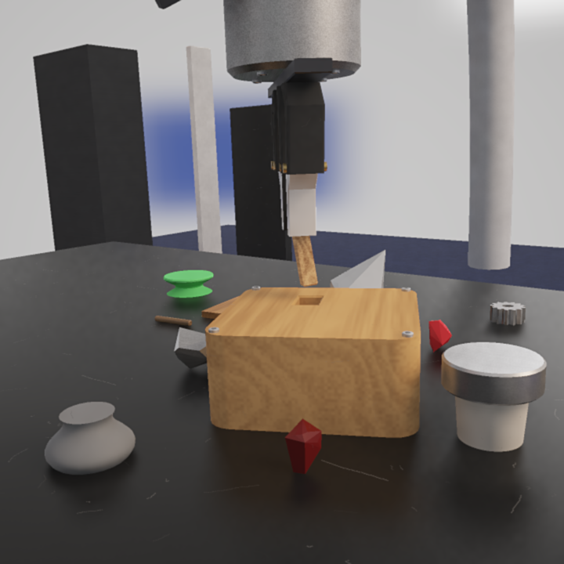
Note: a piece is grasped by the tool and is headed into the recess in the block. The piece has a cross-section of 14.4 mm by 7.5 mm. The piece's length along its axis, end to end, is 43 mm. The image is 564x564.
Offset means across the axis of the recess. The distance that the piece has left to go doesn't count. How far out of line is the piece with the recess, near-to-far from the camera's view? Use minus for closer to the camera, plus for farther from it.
+6 mm

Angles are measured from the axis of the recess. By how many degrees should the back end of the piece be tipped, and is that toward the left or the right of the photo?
8°, toward the right.

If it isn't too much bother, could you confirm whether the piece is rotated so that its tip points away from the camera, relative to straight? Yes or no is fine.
No

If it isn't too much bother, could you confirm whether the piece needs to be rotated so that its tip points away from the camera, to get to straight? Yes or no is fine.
Yes

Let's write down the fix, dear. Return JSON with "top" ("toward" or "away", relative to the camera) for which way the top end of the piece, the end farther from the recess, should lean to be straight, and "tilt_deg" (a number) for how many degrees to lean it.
{"top": "toward", "tilt_deg": 9}
